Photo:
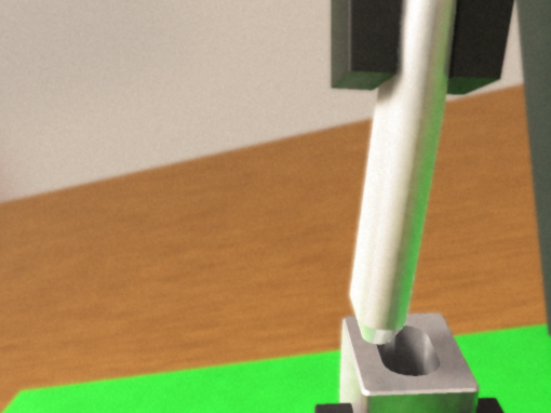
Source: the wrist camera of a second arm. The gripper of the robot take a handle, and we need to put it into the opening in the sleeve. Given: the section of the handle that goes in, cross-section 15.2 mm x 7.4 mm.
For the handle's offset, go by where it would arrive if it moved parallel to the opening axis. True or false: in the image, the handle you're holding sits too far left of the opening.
True
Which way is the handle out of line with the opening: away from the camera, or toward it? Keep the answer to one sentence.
It is out of line toward the camera.
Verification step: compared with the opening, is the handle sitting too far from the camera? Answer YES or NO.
NO
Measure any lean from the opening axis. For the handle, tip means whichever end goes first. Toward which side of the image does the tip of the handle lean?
Left
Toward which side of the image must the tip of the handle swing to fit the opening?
Right
